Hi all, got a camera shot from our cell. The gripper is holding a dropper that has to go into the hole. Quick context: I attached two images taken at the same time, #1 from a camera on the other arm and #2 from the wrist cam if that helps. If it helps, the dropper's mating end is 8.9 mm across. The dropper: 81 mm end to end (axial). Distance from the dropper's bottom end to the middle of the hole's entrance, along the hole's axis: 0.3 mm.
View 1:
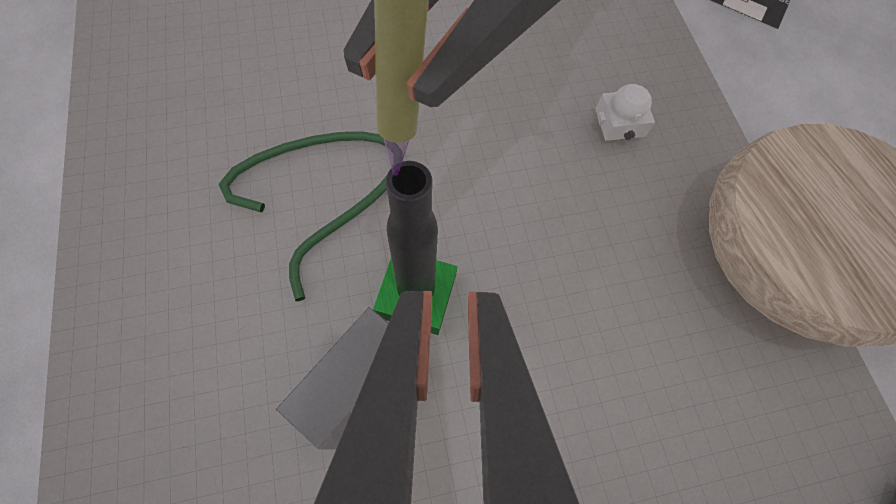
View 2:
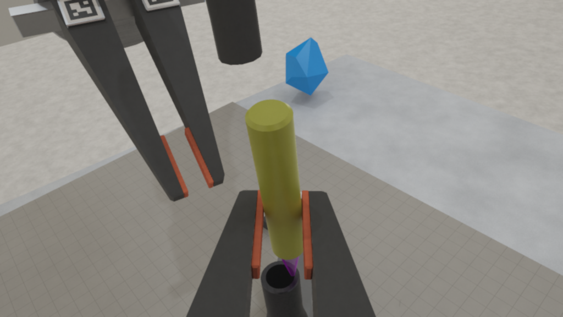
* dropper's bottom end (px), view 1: [395, 173]
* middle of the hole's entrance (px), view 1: [409, 179]
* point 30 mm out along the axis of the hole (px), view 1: [405, 122]
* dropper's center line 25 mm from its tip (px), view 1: [397, 118]
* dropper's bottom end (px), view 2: [292, 274]
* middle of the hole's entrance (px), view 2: [280, 276]
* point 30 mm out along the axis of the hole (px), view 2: [271, 222]
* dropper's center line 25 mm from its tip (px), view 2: [287, 239]
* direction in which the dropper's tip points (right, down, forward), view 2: [0.09, 0.69, 0.72]
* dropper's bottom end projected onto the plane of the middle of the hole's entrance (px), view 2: [292, 274]
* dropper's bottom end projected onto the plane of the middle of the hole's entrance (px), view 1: [395, 173]
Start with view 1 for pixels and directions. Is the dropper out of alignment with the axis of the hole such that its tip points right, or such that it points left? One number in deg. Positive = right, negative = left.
-5
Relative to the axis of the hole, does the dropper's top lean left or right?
right
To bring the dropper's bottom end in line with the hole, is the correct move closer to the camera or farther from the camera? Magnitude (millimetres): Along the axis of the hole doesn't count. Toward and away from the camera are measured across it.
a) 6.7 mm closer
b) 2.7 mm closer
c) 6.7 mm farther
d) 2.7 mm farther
b
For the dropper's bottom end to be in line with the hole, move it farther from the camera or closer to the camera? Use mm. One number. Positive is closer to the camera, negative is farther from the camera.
2.7
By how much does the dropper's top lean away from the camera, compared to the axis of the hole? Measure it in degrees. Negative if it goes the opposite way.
7
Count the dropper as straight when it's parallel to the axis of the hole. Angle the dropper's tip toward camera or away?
away
